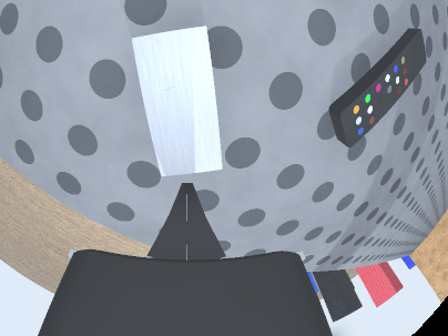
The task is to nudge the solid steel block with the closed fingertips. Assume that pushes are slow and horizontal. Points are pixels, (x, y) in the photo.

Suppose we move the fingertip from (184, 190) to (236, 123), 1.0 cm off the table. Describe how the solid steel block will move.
It slides, and turns counterclockwise by about 35° (seen from above).
